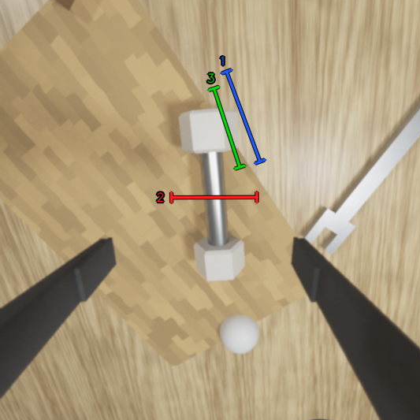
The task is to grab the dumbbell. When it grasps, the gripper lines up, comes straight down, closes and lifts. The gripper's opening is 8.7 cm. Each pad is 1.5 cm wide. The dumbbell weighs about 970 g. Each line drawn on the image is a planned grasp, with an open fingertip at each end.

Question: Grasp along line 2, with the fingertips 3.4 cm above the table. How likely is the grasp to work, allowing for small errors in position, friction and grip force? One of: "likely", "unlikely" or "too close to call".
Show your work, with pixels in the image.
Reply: Open fingertips: (171, 197) and (256, 197)
Way in: clear.
The fingers overlap it by 0.2 cm from their tips.
They meet a corner or a slope.
That's too steep for friction to hold.
Answer: unlikely
